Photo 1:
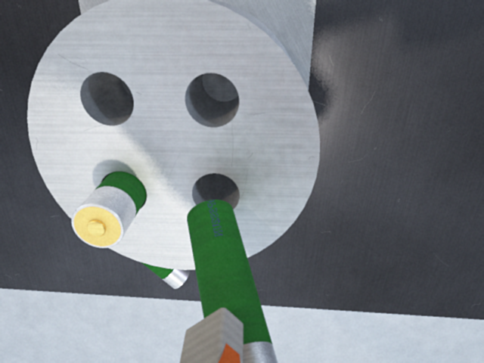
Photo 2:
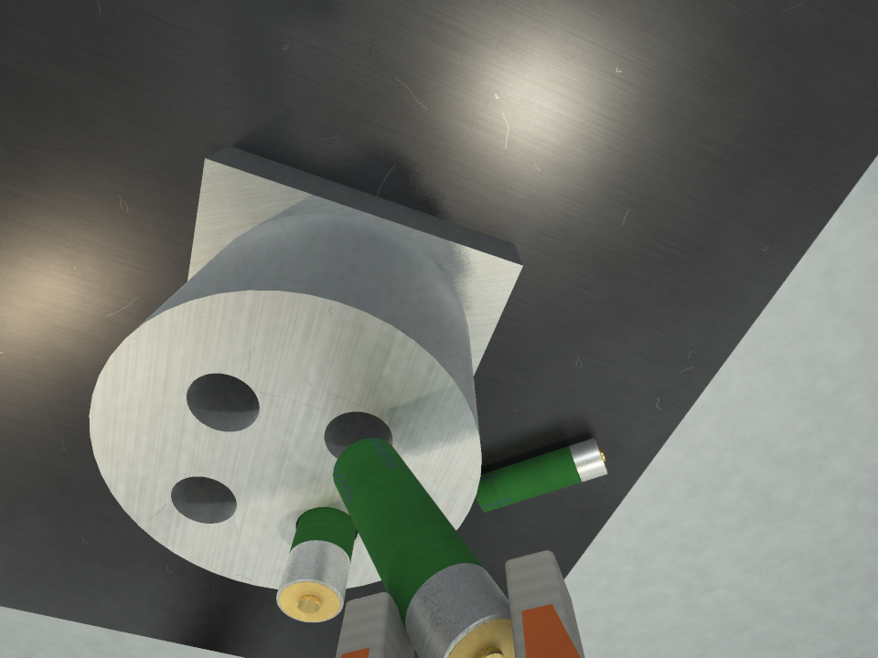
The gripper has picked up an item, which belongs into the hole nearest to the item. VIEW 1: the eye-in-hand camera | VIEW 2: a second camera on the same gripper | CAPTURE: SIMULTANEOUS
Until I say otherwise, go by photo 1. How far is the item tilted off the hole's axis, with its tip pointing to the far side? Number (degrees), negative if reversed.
-17
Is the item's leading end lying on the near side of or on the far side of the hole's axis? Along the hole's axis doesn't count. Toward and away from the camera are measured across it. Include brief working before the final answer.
Photo 1: tip at (210, 214), hole at (215, 194)
Photo 2: tip at (365, 468), hole at (358, 439)
Let g be the gap along the axis, d the offset away from photo 1's camera, and s the offset to the right in photo 1
s ≈ -0.3 mm
In photo 1 it looks 7.9 mm out along the axis: 0.5 g + 0.87 d = 7.9
In photo 2 it looks 3.5 mm across the axis (right is positive): 0.94 d + 0.35 s = 3.5
Solving: g = 9.1 mm, d = 3.8 mm
Answer: far side
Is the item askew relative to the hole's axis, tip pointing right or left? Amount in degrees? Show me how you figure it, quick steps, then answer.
Tip at (210, 214)
50 mm back along its center line: (241, 348)
If it were straight, that would be at (183, 318)
The difference has a component of 66.4 px right
At about 3.62 px/mm, that's 66.4 / 3.62 = 18.3 mm
Its back end leans asin(18.3 / 50) = 21° that way, so its tip points left
Answer: left, 21°
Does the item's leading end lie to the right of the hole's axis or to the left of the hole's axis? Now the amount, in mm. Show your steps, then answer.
Tip at (210, 214), hole at (215, 194)
Gap along the axis ≈ 9.1 mm
Pushed straight in, it lands at (213, 202)
Its miss has a component of 0.7 px left
Scale that way ≈ 2.45 px/mm
Offset = 0.7 / 2.45 = 0.3 mm
Answer: left, 0.3 mm
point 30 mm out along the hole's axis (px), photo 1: (204, 239)
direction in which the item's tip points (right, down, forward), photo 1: [-0.24, -0.72, 0.65]
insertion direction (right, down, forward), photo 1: [0.05, -0.45, 0.89]
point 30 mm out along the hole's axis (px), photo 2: (341, 522)
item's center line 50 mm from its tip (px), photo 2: (446, 598)
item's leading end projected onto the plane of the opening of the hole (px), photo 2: (369, 445)
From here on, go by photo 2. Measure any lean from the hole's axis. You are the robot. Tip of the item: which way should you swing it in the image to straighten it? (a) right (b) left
a
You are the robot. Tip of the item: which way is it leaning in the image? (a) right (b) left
b
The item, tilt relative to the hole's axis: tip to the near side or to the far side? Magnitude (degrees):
far side, 15°
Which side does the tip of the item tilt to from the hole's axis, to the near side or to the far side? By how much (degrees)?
far side, 15°
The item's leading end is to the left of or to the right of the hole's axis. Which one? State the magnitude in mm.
right, 3.5 mm
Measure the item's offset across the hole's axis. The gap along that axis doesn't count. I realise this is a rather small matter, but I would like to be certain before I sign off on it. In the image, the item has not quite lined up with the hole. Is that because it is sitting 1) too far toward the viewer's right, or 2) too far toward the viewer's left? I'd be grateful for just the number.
1
